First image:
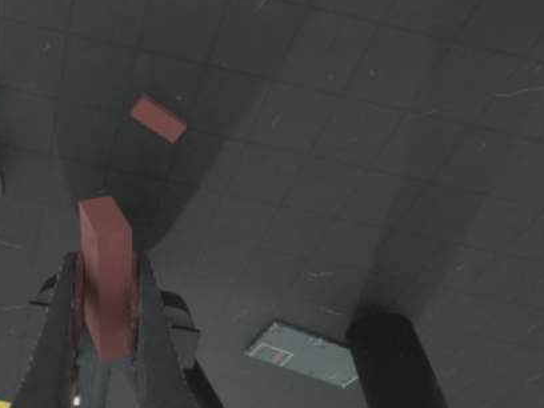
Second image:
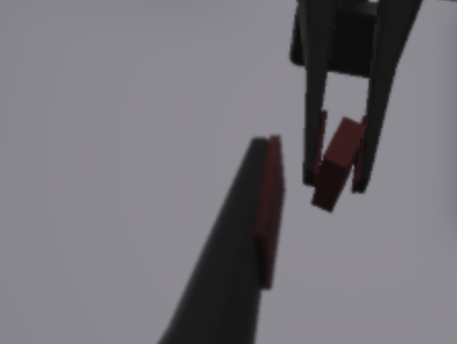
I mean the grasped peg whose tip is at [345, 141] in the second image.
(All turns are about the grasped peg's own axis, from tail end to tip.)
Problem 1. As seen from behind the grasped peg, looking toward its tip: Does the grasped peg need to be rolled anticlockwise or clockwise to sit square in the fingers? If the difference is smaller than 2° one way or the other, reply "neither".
clockwise
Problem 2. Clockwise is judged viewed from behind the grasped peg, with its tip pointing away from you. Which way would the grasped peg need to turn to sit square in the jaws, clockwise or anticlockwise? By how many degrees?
clockwise, 17°
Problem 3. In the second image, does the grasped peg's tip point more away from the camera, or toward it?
toward
